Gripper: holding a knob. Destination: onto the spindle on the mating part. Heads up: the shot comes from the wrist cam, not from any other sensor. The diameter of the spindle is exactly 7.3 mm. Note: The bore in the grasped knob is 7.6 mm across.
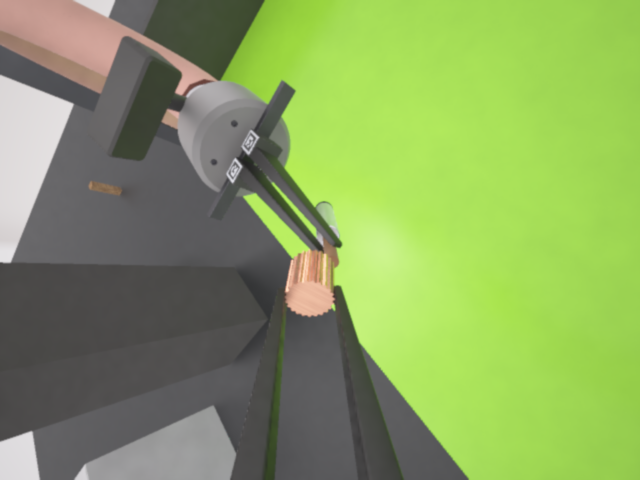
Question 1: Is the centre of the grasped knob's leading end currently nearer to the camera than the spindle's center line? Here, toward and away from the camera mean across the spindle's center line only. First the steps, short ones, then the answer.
Leading end at x=312, y=267, spindle at x=332, y=262
Gap along the axis ≈ 10.0 mm
Pushed straight on, it lands at x=312, y=258
Its miss has a component of 5.9 px nearer to the camera
Scale that way ≈ 1.78 px/mm
Offset = 5.9 / 1.78 = 3.3 mm
Answer: Yes

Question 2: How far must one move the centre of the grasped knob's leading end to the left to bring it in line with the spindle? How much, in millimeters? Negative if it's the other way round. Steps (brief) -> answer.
Leading end at x=312, y=267, spindle at x=332, y=262
Gap along the axis ≈ 10.0 mm
Pushed straight on, it lands at x=312, y=258
Its miss has a component of 19.6 px to the left
Scale that way ≈ 1.97 px/mm
Offset = 19.6 / 1.97 = 9.9 mm
Answer: -9.9

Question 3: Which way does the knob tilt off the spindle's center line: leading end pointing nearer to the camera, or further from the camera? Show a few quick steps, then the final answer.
If it were straight, the knob would be seen about 27° from end-on
It's seen about 39° from end-on
Its tail end leans 39 - 27 = 12° further from the camera, so its leading end points nearer to the camera
Answer: Nearer
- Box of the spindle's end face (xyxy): [325, 255, 339, 268]
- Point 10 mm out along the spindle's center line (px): x=333, y=271
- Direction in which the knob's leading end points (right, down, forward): [0.04, -0.56, 0.83]
